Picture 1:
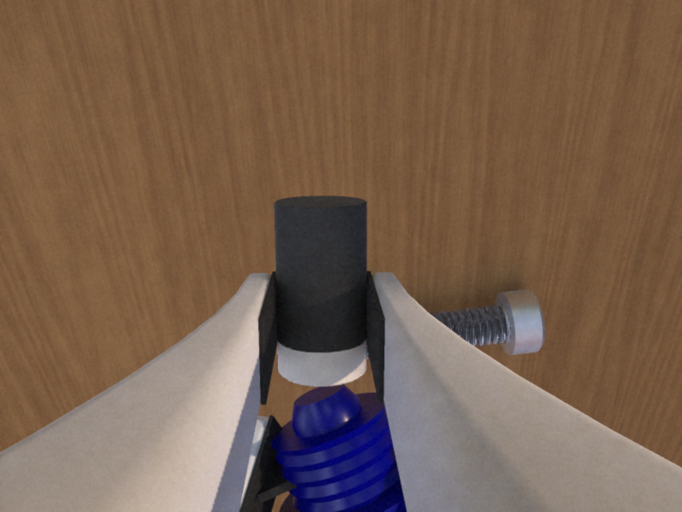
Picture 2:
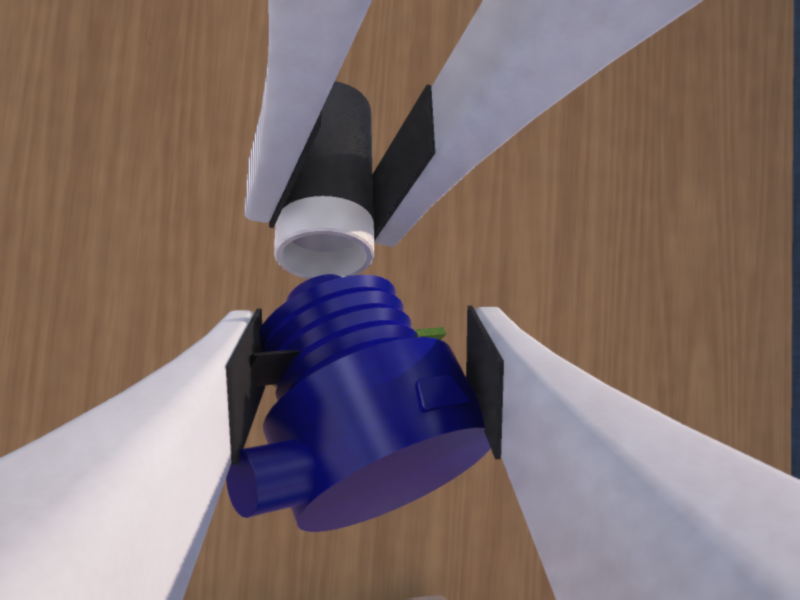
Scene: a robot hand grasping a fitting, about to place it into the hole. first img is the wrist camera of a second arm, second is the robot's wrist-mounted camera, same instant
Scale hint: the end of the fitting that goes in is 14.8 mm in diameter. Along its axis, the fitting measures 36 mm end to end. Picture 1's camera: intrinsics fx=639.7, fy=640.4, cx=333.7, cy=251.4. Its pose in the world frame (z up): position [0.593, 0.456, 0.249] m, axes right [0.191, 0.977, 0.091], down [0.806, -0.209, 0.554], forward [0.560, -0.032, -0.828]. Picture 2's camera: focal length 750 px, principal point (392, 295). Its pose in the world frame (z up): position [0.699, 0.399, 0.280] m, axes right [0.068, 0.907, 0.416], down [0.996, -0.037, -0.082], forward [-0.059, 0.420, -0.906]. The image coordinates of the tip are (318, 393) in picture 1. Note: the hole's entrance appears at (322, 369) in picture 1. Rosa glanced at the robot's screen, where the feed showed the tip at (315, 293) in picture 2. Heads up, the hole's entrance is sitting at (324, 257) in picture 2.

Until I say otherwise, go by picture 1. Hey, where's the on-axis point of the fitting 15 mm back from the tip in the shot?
(343, 460)

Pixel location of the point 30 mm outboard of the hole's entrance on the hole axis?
(323, 503)

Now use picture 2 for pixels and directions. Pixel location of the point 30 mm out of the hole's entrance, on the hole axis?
(321, 418)

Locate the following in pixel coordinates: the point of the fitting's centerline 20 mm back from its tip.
(358, 390)

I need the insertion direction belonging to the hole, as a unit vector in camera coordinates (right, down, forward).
[-0.03, -0.88, 0.48]

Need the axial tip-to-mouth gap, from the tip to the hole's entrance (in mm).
6

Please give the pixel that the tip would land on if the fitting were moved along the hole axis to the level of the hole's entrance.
(316, 262)

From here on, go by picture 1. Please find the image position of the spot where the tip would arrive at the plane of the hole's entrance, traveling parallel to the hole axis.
(318, 365)

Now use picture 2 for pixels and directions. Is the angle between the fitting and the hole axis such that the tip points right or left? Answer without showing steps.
Left

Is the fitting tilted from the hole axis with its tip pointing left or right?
Left

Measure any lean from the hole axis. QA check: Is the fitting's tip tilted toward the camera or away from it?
The tip is tilted 2.7° away from the camera.

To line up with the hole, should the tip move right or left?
Right

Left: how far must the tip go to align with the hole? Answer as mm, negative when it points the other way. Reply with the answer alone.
-1

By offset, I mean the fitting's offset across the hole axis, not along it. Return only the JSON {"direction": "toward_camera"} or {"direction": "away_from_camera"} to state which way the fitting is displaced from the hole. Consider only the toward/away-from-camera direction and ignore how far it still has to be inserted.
{"direction": "away_from_camera"}

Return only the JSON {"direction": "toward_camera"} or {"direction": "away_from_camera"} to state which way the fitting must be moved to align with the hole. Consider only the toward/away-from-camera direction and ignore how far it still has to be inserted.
{"direction": "toward_camera"}

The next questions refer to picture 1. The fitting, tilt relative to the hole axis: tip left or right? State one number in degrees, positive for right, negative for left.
-20.0

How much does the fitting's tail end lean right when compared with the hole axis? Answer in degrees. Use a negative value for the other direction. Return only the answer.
20.0
